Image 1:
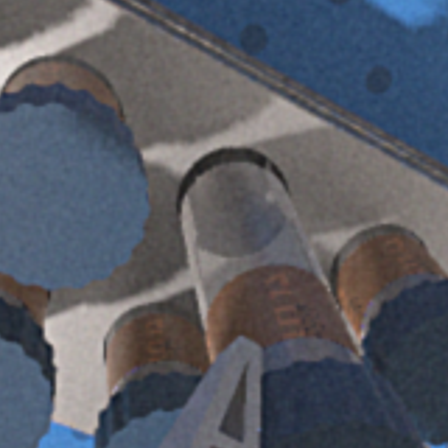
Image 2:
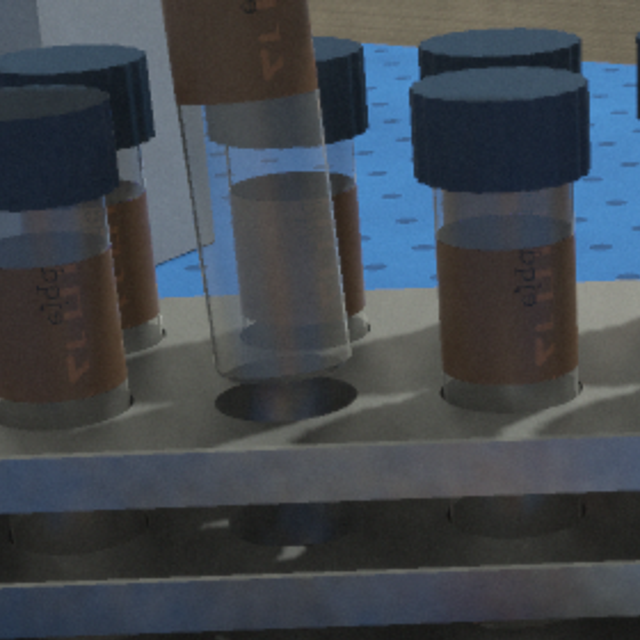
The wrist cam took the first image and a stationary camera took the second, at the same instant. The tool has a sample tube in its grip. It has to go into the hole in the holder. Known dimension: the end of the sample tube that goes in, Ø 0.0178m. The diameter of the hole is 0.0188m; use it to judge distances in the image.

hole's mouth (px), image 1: [233, 203]
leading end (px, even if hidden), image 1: [235, 213]
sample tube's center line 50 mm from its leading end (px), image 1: [293, 390]
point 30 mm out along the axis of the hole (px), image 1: [262, 272]
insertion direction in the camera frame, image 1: [-0.19, -0.52, 0.83]
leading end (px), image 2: [284, 369]
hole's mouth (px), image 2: [286, 398]
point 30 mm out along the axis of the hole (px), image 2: [265, 169]
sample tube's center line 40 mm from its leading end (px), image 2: [241, 53]
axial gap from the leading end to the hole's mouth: 0.38 cm
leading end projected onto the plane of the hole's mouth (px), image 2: [287, 397]
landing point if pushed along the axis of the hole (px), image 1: [232, 205]
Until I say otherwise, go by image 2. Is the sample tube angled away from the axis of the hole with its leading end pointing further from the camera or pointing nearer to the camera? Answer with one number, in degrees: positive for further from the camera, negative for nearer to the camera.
-5.5
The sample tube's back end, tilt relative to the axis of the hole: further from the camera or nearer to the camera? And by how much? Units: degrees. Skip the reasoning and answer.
further, 5.5°
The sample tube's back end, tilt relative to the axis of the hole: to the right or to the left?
left
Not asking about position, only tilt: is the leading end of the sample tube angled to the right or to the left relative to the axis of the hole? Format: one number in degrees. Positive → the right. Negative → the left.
+2.5
